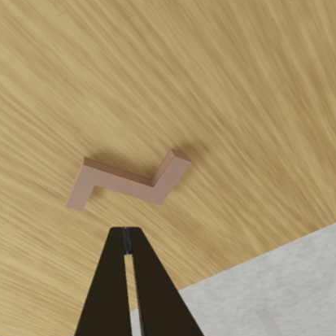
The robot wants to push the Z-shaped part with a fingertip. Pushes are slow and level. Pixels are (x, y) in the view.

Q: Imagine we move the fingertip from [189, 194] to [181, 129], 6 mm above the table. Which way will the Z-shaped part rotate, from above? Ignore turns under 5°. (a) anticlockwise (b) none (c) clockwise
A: a
